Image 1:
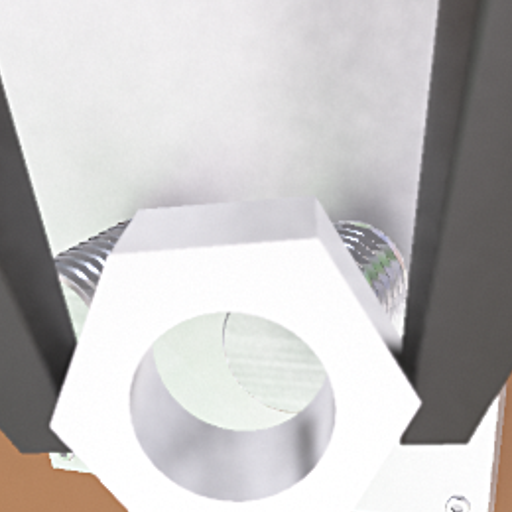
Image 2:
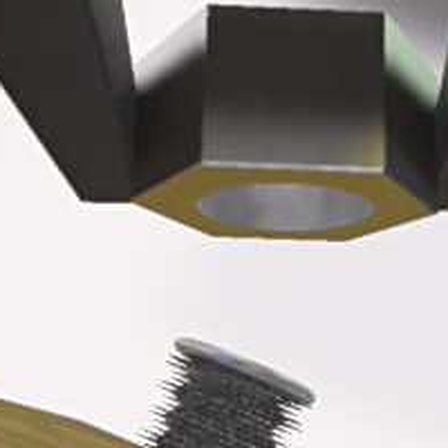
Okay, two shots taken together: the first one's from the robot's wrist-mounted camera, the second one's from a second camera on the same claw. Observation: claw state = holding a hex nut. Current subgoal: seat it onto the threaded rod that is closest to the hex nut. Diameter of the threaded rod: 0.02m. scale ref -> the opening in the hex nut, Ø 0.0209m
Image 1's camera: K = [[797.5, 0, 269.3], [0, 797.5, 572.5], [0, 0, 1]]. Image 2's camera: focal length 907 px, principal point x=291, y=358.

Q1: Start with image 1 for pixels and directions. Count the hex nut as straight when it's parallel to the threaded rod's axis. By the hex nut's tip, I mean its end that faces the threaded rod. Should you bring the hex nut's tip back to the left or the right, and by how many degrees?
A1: The right, 21°
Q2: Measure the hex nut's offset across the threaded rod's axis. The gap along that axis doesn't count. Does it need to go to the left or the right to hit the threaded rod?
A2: left
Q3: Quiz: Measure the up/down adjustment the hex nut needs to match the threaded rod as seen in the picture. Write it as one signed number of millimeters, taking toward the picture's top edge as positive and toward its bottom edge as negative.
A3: -8 mm
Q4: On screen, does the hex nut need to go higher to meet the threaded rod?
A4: No
